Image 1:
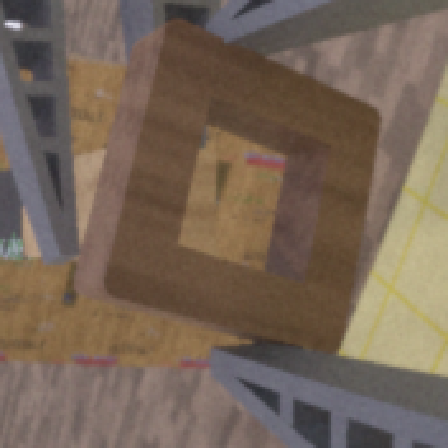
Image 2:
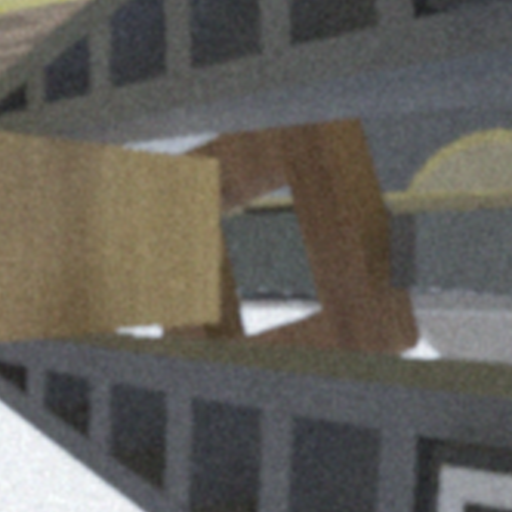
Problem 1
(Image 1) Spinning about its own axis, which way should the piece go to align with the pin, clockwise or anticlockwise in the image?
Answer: It should go anticlockwise.

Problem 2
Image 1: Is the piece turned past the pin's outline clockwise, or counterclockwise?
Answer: clockwise

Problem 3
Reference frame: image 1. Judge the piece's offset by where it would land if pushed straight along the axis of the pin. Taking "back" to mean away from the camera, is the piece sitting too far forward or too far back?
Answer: too far forward

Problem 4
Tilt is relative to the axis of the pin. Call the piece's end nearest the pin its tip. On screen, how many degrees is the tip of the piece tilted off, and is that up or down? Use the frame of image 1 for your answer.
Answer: 3°, down

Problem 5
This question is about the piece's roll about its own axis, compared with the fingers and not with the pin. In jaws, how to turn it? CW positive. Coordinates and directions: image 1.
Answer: -17°

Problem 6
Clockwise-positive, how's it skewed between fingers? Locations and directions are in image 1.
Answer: +17°
